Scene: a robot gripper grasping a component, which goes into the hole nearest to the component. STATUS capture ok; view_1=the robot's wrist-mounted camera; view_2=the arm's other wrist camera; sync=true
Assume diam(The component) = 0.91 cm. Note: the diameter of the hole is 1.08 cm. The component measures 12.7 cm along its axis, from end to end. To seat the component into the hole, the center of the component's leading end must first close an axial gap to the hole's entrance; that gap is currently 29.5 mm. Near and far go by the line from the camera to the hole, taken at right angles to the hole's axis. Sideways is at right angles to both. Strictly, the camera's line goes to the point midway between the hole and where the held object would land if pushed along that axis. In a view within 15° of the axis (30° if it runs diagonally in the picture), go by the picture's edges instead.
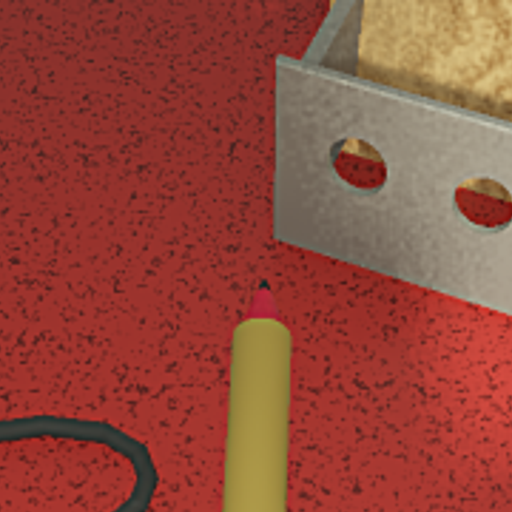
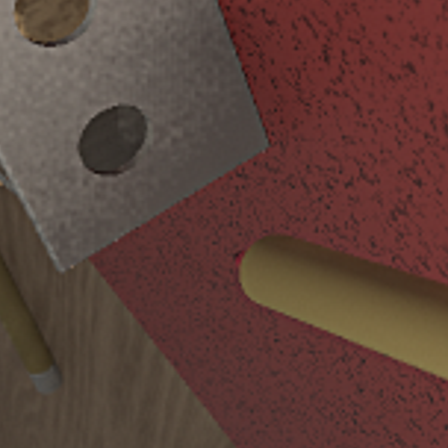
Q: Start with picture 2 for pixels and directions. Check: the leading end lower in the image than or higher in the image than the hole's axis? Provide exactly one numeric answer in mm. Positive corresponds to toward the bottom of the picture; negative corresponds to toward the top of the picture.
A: +2.5

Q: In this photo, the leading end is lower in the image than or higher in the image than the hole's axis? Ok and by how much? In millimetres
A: 2.5 mm lower

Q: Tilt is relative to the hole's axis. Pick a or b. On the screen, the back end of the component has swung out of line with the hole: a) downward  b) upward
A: b

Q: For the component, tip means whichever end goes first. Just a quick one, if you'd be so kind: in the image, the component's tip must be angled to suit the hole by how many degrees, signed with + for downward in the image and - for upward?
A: -8°

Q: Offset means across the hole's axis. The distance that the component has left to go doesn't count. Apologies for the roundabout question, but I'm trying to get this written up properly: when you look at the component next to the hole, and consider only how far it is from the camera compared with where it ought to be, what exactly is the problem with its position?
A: It's too far from the camera

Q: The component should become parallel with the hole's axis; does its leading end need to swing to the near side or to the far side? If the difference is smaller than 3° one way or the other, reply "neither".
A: near side

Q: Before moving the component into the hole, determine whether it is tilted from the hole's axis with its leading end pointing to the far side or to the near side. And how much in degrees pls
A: 19° to the far side
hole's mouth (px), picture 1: [356, 167]
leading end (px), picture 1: [264, 281]
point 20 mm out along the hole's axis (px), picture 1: [312, 251]
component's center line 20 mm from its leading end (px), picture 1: [260, 384]
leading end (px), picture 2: [237, 256]
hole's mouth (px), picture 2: [116, 140]
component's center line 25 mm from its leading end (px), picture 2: [324, 287]
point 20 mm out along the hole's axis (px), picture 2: [192, 198]
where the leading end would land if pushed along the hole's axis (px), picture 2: [122, 167]
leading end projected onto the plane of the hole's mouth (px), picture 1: [331, 156]

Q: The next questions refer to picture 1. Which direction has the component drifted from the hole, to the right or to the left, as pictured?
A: It has drifted to the left.
